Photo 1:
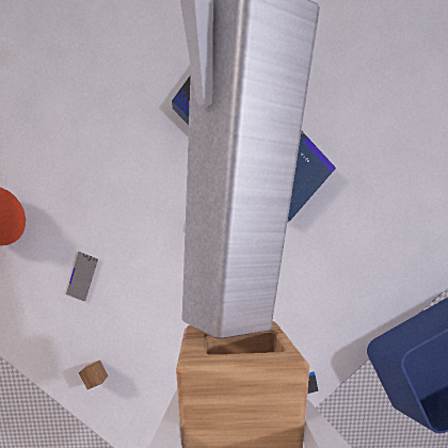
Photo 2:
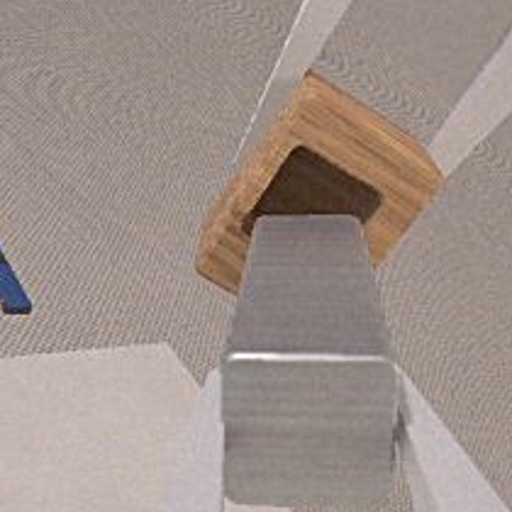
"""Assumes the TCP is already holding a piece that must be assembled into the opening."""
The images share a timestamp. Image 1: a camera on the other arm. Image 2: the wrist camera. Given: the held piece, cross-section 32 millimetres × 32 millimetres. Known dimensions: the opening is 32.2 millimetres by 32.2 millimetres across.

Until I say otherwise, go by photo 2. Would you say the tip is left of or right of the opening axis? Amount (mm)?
left, 4.1 mm

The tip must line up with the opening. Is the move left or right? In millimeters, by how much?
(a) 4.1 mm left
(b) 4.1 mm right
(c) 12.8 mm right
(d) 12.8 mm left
b

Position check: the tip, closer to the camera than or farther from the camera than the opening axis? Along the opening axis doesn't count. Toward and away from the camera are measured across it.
farther

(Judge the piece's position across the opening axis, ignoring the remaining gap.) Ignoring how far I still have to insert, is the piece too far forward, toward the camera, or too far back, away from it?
It's too far back.

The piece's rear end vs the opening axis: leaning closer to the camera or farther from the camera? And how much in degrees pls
closer, 6 degrees

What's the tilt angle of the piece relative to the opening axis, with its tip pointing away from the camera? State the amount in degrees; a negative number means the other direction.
6

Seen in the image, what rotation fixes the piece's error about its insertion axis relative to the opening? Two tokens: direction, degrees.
clockwise 33

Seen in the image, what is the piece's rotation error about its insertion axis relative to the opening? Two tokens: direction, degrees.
anticlockwise 33

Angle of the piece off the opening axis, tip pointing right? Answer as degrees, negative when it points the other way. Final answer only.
2

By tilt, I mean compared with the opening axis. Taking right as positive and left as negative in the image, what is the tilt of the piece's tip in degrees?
2°
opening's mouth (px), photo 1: [242, 341]
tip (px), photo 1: [225, 325]
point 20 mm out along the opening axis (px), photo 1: [242, 295]
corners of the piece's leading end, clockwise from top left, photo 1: [181, 320], [231, 314], [272, 330], [217, 339]
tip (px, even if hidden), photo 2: [306, 265]
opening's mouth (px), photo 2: [311, 215]
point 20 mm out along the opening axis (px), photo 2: [316, 238]
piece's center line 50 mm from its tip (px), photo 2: [306, 323]
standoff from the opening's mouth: 4.2 mm
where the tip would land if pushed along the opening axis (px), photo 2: [305, 260]
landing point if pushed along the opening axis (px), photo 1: [225, 334]
